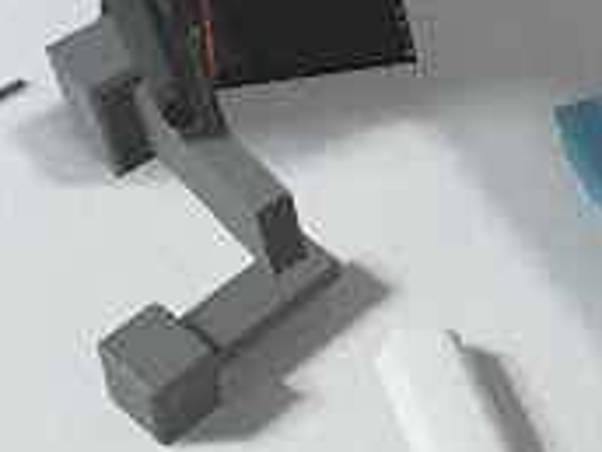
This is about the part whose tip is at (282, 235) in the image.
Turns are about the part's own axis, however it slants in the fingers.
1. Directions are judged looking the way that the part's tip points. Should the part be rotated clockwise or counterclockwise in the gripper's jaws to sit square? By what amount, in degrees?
Clockwise, 10°
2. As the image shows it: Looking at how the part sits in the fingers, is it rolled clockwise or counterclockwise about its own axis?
Clockwise
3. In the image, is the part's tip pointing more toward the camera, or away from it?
Toward
